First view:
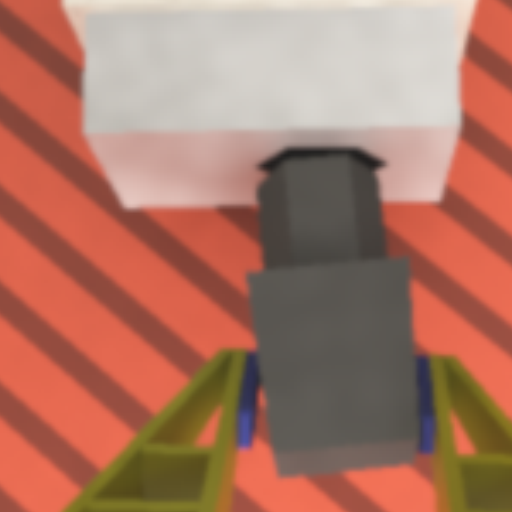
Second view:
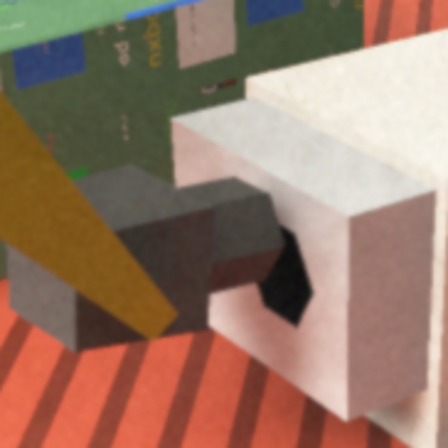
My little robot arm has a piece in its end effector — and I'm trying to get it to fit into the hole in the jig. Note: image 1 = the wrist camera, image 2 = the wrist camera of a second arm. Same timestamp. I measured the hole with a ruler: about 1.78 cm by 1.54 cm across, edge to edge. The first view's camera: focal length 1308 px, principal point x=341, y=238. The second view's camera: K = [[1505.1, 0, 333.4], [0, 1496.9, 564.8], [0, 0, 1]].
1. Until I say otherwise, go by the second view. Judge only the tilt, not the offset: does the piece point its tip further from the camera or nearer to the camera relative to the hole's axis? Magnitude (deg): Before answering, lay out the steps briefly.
Tip at x=252, y=228
30 mm back along its center line: x=73, y=268
If it were straight, that would be at x=66, y=284
The difference has a component of 10.5 px nearer to the camera
At about 2.97 px/mm, that's 10.5 / 2.97 = 3.5 mm
Its tail end leans asin(3.5 / 30) = 7° that way, so its tip points further from the camera
Answer: 7 deg further
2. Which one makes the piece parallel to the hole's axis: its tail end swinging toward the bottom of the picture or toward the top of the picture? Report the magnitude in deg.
3 deg down
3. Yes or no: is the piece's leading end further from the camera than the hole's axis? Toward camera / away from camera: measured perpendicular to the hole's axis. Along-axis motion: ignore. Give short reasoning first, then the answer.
The second view: tip at x=252, y=228, hole at x=279, y=271
The first view: tip at x=316, y=178, hole at x=321, y=165
Let g be the gap along the axis, d the offset away from the second view's camera, and s the offset downward in the second view
s ≈ -7.0 mm
In the second view it looks 1.8 mm out along the axis: 0.86 g + 0.51 d + 0.01 s = 1.8
In the first view it looks -0.6 mm across the axis (right is positive): -0.87 d + 0.49 s = -0.6
Solving: g = 4.1 mm, d = -3.3 mm
Answer: no
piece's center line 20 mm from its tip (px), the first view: x=332, y=332
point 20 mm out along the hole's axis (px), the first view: x=325, y=316
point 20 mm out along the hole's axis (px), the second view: x=162, y=308
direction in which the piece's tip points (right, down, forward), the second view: [0.75, -0.31, 0.58]
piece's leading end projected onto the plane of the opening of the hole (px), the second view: x=275, y=221
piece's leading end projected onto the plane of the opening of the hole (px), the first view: x=316, y=146
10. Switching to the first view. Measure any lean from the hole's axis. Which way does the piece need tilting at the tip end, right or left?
Right
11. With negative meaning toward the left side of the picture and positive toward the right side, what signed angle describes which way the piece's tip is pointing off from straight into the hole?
-4°
